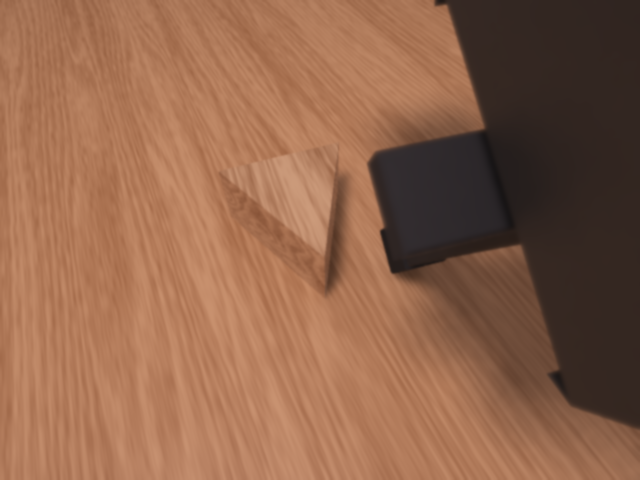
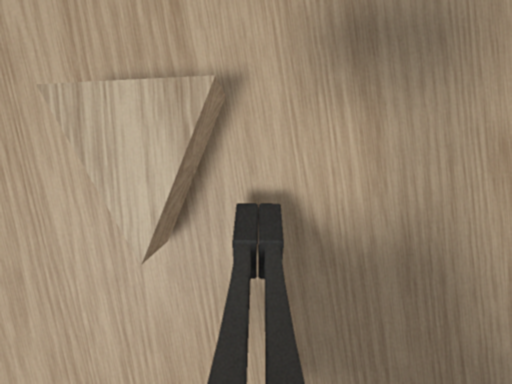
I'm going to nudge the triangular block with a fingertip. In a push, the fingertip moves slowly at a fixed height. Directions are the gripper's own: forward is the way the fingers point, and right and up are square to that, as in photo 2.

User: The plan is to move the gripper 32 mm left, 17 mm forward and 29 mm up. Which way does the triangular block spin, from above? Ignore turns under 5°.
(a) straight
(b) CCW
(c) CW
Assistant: b

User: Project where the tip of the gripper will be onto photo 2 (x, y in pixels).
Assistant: (174, 132)
